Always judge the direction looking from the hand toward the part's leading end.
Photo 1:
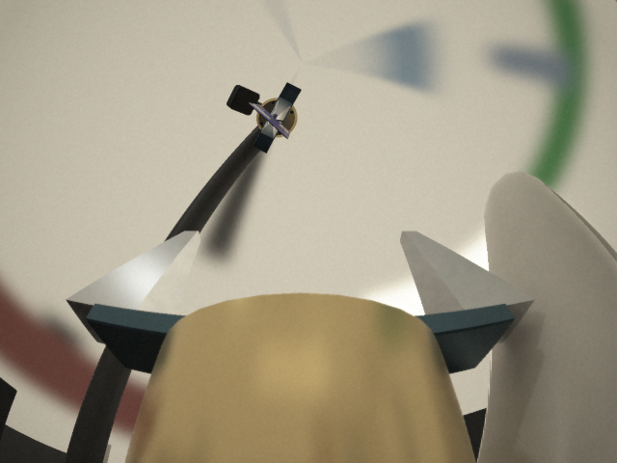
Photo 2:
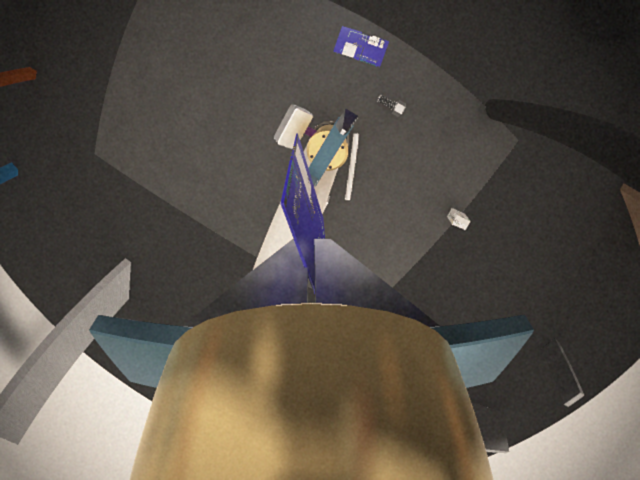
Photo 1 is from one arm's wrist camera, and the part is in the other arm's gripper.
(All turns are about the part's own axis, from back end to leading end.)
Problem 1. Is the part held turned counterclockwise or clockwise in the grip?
Counterclockwise
